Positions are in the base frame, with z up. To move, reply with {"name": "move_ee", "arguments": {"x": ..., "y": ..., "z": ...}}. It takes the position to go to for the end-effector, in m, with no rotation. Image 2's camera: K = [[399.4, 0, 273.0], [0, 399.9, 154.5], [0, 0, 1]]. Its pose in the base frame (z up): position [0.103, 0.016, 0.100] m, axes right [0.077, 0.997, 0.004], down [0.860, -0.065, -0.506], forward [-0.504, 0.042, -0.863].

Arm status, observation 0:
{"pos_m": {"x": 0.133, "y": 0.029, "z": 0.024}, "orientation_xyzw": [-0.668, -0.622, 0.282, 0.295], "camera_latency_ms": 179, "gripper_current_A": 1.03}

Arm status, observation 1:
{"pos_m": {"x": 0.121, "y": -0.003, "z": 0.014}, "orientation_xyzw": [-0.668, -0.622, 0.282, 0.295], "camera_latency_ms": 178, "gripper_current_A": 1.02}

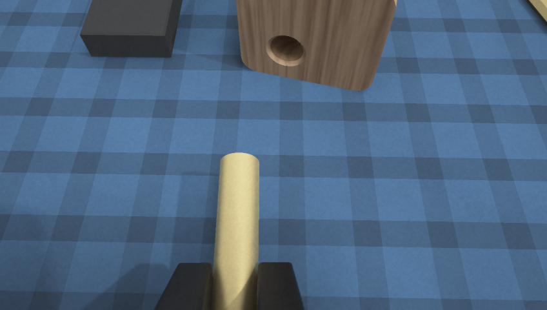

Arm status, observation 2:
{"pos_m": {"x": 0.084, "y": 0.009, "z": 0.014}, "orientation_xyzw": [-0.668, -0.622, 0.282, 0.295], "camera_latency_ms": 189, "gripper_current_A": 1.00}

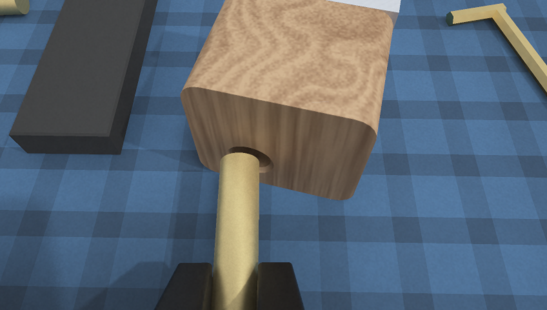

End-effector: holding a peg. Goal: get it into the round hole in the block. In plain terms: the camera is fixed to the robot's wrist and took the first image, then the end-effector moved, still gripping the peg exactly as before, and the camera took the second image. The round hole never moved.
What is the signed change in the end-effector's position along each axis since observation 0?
{"x": -0.049, "y": -0.020, "z": -0.010}

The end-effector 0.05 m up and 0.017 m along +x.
{"name": "move_ee", "arguments": {"x": 0.101, "y": 0.009, "z": 0.064}}

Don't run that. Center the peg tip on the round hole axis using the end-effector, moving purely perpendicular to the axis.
{"name": "move_ee", "arguments": {"x": 0.085, "y": 0.010, "z": 0.011}}
